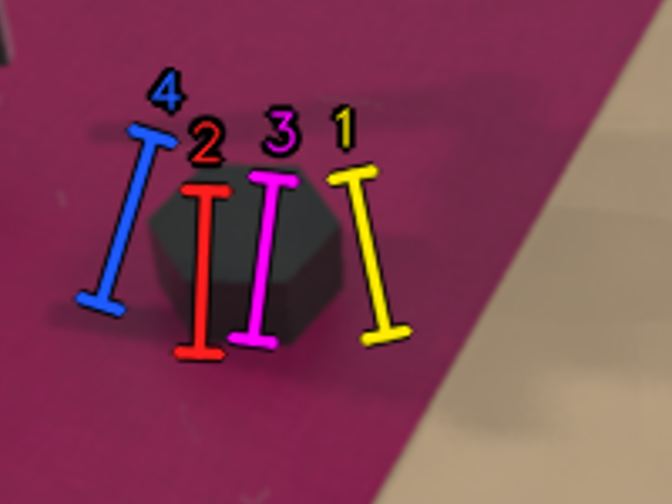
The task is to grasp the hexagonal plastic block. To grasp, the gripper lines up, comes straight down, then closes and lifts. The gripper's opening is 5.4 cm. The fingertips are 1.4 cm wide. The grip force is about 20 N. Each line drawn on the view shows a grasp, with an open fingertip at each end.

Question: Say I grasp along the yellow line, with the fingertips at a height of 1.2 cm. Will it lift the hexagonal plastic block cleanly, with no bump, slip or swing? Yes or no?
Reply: No
